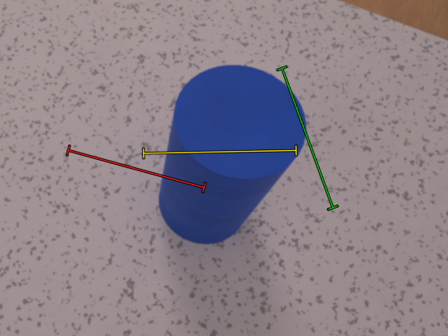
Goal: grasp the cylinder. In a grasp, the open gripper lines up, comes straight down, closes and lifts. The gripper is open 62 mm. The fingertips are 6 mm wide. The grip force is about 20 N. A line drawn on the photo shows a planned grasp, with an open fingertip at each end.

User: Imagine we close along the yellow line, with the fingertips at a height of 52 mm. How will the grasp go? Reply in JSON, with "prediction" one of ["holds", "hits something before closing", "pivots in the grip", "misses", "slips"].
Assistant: {"prediction": "holds"}
